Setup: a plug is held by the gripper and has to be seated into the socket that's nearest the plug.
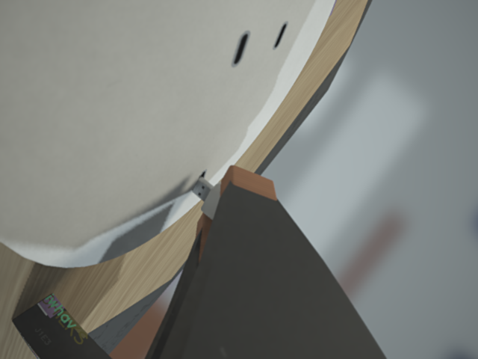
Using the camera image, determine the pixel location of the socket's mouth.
[201, 178]
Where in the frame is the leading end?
[196, 184]
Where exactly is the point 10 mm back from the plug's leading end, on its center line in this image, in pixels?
[216, 200]
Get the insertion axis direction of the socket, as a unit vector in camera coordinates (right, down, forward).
[-0.78, -0.60, 0.18]
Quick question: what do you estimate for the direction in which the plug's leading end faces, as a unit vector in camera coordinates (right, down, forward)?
[-0.78, -0.60, 0.18]
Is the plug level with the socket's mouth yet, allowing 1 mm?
Yes
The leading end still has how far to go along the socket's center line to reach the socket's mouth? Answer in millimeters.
0.2 mm
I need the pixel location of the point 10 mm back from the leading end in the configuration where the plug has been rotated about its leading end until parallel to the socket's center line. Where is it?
[216, 200]
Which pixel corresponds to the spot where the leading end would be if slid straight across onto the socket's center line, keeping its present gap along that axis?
[201, 178]
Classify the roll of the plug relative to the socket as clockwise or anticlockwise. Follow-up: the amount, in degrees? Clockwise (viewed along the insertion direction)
Clockwise, 20 degrees
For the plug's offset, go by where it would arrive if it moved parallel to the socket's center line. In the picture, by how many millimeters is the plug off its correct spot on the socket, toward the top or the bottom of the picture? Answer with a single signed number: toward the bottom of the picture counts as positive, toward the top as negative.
+2.9 mm
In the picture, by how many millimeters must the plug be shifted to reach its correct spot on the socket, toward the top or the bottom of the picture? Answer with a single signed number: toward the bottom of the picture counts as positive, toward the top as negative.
-2.9 mm
